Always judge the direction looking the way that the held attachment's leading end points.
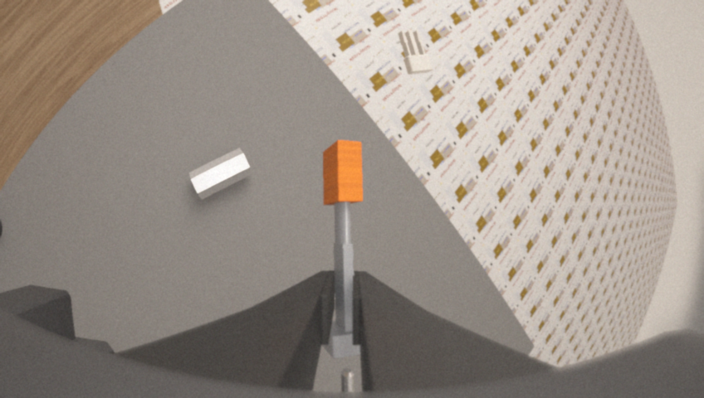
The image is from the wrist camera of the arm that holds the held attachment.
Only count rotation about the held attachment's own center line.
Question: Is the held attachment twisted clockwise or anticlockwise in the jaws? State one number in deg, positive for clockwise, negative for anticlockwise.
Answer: -21

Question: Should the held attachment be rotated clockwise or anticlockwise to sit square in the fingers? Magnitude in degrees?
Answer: Clockwise, 21 degrees
